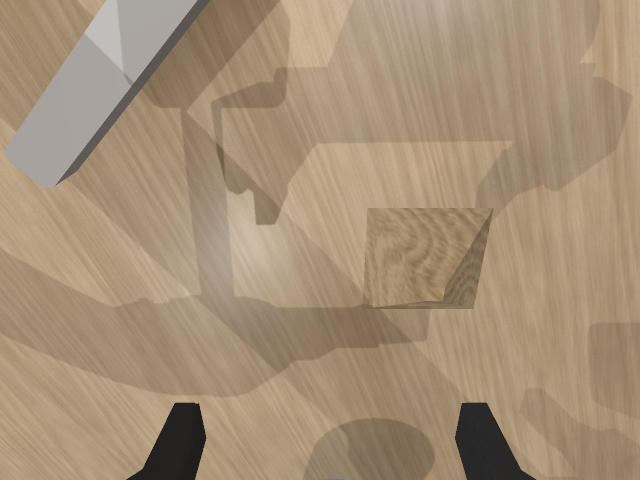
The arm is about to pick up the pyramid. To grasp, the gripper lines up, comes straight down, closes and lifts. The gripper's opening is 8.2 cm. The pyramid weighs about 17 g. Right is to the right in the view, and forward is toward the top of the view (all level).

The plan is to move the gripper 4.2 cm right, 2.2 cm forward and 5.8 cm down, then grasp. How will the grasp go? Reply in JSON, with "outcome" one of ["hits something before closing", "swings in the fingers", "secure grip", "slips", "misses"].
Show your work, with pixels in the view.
Open fingertips: (332, 268) and (532, 267)
Their height above the table: 1.7 cm
Way in: clear.
The fingers overlap it by 0.8 cm from their tips.
They meet a corner or a slope.
That's too steep for friction to hold.
Answer: {"outcome": "slips"}

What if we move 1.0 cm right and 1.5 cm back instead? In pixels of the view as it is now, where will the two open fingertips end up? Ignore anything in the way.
(238, 450) and (481, 450)

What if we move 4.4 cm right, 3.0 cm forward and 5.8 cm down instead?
(337, 250) and (540, 249)

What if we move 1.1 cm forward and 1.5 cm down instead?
(209, 363) and (451, 363)

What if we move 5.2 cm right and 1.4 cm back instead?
(363, 451) and (608, 451)
